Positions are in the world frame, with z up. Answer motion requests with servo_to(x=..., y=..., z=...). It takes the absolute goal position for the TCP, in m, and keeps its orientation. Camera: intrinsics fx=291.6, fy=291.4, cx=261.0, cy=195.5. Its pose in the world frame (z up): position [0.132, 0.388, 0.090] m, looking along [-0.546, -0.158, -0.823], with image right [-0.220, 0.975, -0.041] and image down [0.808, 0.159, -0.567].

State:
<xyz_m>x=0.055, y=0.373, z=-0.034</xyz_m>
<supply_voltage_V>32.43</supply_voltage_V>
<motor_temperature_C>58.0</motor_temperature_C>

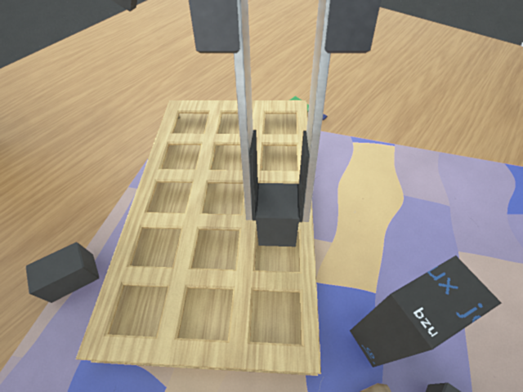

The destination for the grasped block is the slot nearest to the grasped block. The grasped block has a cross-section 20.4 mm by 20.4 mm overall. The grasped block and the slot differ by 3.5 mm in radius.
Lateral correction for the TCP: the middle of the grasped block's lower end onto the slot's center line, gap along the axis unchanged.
servo_to(x=0.057, y=0.374, z=-0.034)
